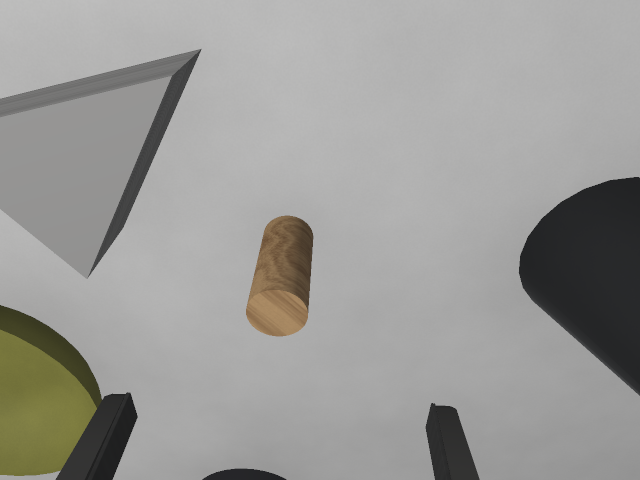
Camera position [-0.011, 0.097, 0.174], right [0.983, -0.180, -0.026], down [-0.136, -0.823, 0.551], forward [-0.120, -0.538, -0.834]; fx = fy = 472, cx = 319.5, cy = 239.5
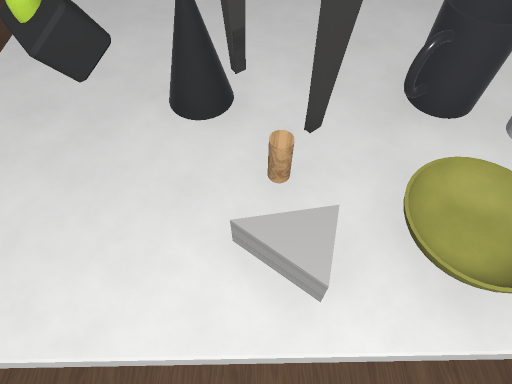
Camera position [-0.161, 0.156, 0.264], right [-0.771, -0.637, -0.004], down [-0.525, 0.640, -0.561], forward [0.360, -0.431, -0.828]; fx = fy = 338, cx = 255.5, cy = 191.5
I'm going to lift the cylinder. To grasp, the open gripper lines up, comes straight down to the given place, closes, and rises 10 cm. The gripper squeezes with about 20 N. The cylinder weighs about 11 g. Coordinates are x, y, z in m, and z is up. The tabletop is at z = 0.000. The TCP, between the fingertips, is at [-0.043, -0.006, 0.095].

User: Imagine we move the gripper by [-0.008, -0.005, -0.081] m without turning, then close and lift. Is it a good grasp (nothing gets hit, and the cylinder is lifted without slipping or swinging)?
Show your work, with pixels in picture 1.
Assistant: Open fingertips: [190, 248] and [377, 255]
Their height above the table: 0.013 m
Way in: clear.
The fingers overlap it by 0.036 m from their tips.
Width at the pads: 0.021 m
Once gripped, the pads press on it head-on.
Weight: about 11 g
Center of mass: [283, 271], 0.001 m horizontally from the middle of where it's gripped
The pads can hold that.
Answer: Yes.
